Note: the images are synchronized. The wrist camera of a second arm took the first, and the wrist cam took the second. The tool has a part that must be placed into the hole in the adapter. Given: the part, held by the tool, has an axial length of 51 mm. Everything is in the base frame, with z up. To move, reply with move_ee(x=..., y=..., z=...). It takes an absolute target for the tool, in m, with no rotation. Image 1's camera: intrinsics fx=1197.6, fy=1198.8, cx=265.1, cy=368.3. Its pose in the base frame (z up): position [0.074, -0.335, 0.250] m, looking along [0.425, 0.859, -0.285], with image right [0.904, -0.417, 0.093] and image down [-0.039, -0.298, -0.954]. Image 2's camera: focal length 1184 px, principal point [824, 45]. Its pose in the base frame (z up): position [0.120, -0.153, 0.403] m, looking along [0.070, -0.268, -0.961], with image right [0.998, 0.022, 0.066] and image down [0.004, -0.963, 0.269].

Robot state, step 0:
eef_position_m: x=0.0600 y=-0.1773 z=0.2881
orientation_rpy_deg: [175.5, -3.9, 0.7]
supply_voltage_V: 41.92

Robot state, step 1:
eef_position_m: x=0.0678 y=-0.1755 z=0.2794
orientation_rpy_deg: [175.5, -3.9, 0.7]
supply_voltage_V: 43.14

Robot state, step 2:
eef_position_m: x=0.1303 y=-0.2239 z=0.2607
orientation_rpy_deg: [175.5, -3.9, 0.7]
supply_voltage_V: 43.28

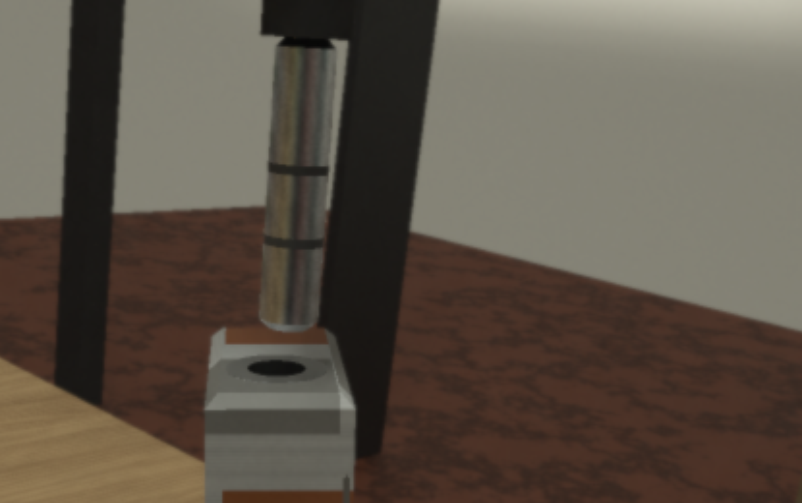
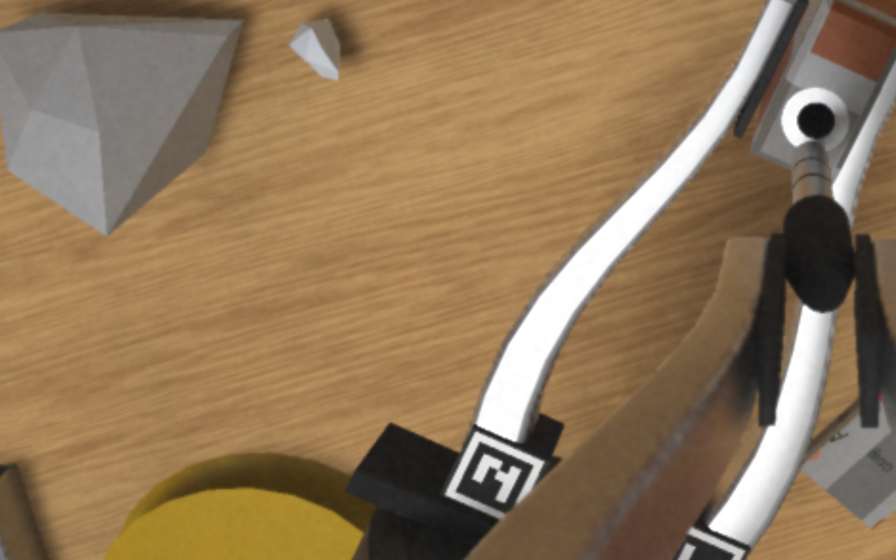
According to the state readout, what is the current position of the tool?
x=0.1303 y=-0.2239 z=0.2607

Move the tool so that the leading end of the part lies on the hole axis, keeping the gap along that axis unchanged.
move_ee(x=0.1312, y=-0.2192, z=0.2606)

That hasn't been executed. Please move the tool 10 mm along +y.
move_ee(x=0.1303, y=-0.2139, z=0.2607)
